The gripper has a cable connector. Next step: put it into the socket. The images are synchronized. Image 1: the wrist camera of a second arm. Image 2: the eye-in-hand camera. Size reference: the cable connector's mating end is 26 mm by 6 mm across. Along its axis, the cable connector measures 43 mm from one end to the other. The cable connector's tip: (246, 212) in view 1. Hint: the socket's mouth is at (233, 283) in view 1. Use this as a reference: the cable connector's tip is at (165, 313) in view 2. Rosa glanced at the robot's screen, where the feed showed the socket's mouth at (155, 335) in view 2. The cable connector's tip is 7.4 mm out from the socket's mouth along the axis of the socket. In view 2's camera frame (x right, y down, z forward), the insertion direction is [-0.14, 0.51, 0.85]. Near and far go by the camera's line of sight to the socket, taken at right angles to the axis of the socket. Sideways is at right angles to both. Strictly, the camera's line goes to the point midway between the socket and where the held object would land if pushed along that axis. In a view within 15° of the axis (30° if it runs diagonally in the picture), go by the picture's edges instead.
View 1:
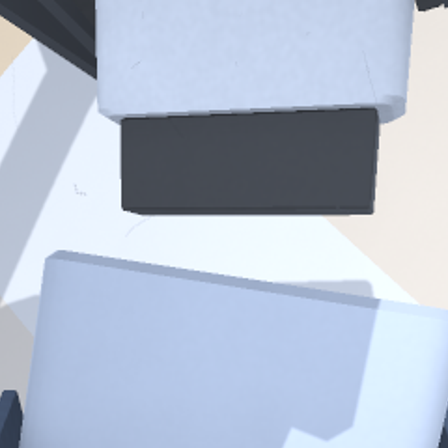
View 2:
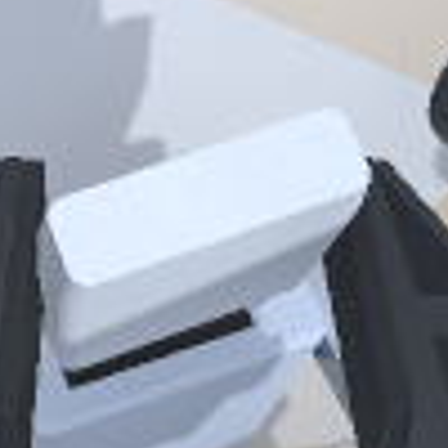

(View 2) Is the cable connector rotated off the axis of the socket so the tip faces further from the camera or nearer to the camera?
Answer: Further
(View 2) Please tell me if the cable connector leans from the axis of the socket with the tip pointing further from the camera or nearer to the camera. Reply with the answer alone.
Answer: Further
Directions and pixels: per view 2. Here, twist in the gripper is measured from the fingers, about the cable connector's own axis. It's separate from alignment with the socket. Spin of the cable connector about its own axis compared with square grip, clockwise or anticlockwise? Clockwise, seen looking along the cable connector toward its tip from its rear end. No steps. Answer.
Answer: Anticlockwise
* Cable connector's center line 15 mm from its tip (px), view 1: (250, 54)
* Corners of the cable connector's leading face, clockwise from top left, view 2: (58, 327), (250, 256), (269, 299), (75, 372)
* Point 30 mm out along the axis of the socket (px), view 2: (198, 226)
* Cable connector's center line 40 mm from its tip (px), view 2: (207, 204)
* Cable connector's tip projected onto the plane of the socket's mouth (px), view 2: (156, 336)
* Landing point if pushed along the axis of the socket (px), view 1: (233, 283)
